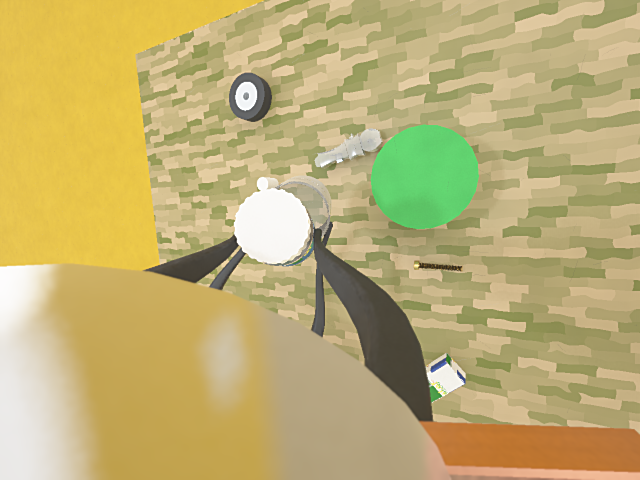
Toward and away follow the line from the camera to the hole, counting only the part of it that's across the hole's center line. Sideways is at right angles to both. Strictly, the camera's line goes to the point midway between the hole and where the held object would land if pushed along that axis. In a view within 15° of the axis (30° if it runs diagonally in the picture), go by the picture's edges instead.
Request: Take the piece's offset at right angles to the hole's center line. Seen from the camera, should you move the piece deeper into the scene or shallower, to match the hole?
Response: Shallower
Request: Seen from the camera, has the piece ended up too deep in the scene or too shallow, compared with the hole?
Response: Too deep
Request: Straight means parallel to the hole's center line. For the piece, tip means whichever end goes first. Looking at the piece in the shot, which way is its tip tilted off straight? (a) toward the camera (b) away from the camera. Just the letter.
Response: b
